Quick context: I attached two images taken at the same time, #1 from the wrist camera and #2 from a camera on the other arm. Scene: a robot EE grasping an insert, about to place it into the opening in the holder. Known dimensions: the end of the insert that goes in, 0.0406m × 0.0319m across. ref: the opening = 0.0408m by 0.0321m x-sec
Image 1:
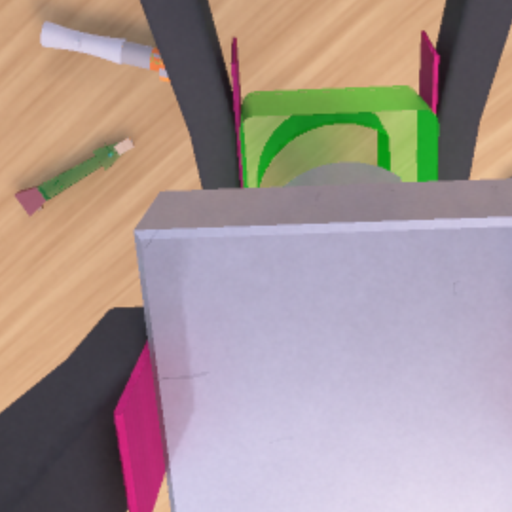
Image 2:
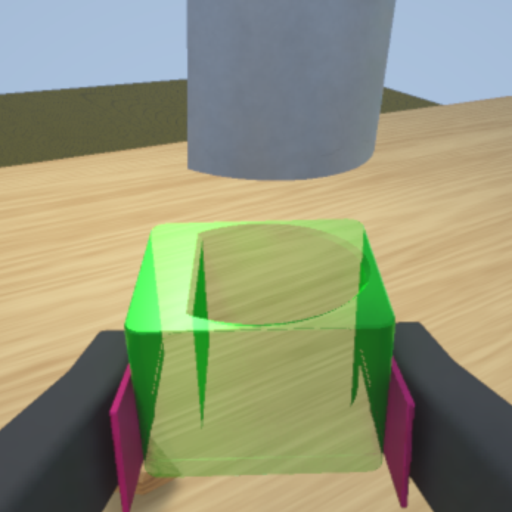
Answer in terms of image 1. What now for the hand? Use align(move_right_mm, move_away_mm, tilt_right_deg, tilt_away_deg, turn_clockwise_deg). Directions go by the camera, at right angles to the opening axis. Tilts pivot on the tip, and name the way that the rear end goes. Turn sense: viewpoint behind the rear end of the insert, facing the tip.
align(1.3, -2.3, 4, 2, 1)
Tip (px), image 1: (347, 254)
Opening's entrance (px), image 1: (342, 210)
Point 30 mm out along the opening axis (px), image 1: (354, 253)
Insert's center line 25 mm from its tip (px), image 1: (349, 297)
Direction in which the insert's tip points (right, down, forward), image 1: [-0.01, -0.40, 0.92]
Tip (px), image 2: (259, 138)
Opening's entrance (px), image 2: (258, 267)
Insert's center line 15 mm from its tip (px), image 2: (263, 48)
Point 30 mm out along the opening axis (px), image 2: (253, 107)
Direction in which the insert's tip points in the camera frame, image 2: [-0.05, 0.83, 0.56]
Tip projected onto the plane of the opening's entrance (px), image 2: (262, 261)
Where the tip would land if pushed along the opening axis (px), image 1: (339, 220)
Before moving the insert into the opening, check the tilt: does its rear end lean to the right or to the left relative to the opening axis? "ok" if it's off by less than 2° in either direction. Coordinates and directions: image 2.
Right
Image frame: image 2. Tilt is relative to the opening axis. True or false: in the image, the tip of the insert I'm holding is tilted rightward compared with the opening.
False
